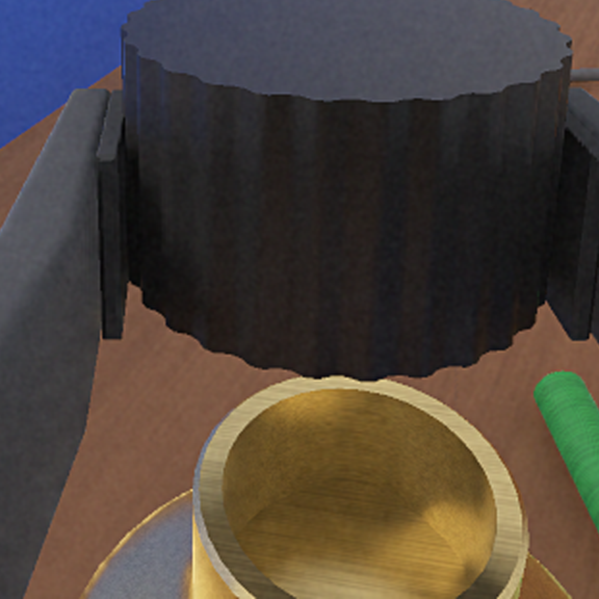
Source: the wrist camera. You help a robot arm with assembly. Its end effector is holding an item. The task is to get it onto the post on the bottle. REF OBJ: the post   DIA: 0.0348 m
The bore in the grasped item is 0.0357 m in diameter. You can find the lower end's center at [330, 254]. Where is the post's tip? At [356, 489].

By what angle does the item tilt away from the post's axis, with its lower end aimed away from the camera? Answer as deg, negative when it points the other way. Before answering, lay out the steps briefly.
If it were straight, the item would be seen about 53° from end-on
It's seen about 61° from end-on
Its top leans 61 - 53 = 8° farther from the camera, so its lower end points closer to the camera
Answer: -8

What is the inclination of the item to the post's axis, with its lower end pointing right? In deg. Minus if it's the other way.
1

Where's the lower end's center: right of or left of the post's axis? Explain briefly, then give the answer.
Lower end at [330, 254], post at [356, 489]
Gap along the axis ≈ 26.3 mm
Pushed straight on, it lands at [318, 447]
Its miss has a component of 41.7 px left
Scale that way ≈ 9.43 px/mm
Offset = 41.7 / 9.43 = 4.4 mm
Answer: Left

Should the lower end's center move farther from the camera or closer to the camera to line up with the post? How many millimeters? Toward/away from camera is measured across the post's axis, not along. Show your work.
Lower end at [330, 254], post at [356, 489]
Gap along the axis ≈ 26.3 mm
Pushed straight on, it lands at [318, 447]
Its miss has a component of 35.8 px farther from the camera
Scale that way ≈ 7.52 px/mm
Offset = 35.8 / 7.52 = 4.8 mm
Answer: Closer, 4.8 mm
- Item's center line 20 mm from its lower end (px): [338, 63]
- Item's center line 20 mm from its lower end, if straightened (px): [341, 76]
